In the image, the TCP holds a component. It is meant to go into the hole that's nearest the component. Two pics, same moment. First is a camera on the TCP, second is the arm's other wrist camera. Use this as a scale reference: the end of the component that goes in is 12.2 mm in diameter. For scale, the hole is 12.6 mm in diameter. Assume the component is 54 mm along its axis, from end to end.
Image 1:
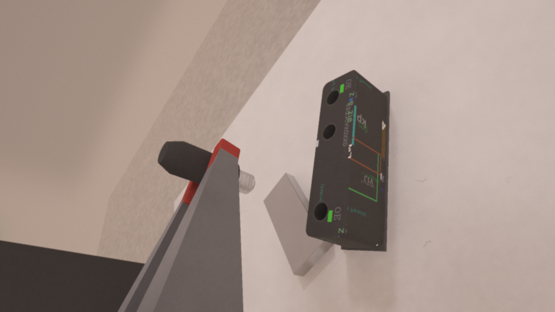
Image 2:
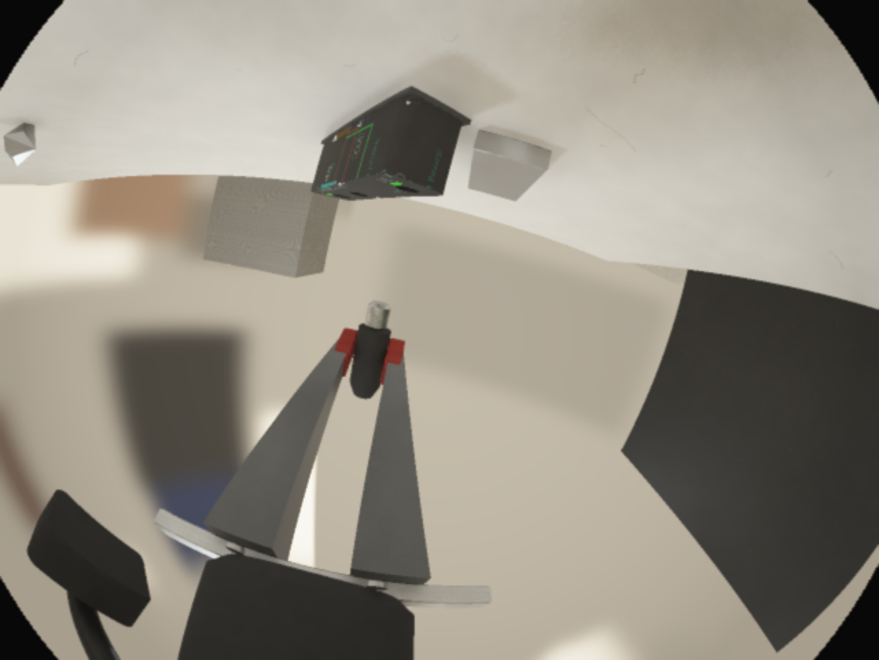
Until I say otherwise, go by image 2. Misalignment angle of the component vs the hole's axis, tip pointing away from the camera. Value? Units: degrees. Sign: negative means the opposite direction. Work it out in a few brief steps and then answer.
Tip at (380, 302)
50 mm back along its center line: (363, 388)
If it were straight, that would be at (363, 388)
The difference has a component of 0.0 px further from the camera
At about 0.78 px/mm, that's 0.0 / 0.78 = 0.0 mm
Its tail end leans asin(0.0 / 50) = 0° that way
So: 0

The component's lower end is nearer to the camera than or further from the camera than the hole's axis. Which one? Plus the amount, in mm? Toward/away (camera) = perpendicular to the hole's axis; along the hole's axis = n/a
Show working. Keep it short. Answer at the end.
Image 2: tip at (380, 302), hole at (407, 189)
Image 1: tip at (250, 185), hole at (320, 211)
Let g be the gap along the axis, d the offset away from image 2's camera, and s the offset to the right in image 2
s ≈ 0.0 mm
In image 2 it looks 59.2 mm out along the axis: 0.98 g + 0.19 d = 59.2
In image 1 it looks 0.0 mm across the axis (down is positive): -0.66 d + 0.75 s = 0.0
Solving: g = 60.4 mm, d = 0.0 mm
So: 0.0 mm
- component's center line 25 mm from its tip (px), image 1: (213, 171)
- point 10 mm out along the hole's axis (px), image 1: (310, 207)
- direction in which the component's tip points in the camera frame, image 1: [0.76, 0.36, 0.55]
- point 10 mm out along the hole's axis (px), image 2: (402, 207)
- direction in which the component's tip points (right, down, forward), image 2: [0.24, -0.94, -0.23]
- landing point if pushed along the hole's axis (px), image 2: (407, 189)
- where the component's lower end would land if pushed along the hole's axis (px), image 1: (320, 211)

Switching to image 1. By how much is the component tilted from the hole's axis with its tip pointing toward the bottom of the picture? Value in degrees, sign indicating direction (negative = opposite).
0

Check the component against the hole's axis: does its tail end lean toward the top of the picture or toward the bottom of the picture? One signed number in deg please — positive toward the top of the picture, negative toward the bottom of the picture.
0
